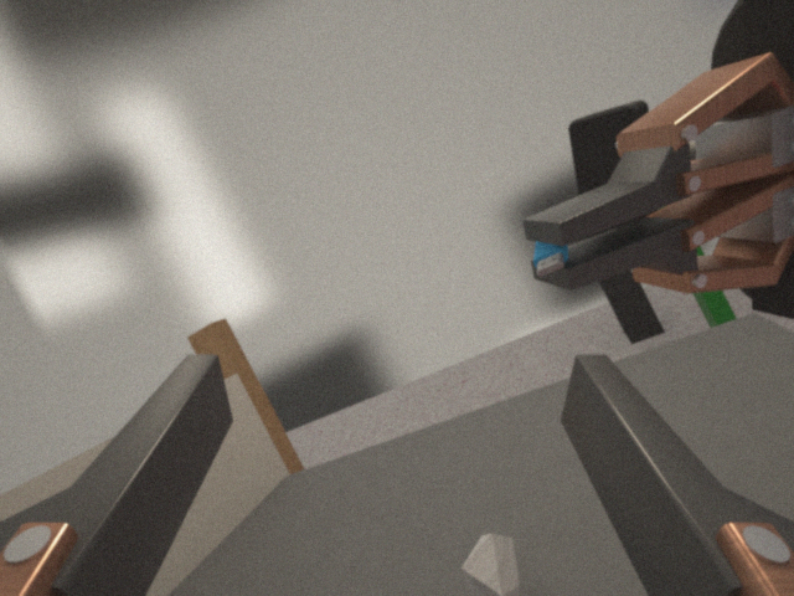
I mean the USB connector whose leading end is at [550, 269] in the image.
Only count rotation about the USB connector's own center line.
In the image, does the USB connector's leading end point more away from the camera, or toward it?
toward

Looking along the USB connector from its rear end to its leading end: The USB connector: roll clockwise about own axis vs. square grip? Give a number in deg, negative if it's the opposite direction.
17

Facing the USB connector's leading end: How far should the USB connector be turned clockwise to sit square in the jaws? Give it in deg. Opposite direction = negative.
17

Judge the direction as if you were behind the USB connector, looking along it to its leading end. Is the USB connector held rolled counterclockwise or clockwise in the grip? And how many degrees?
17 deg clockwise
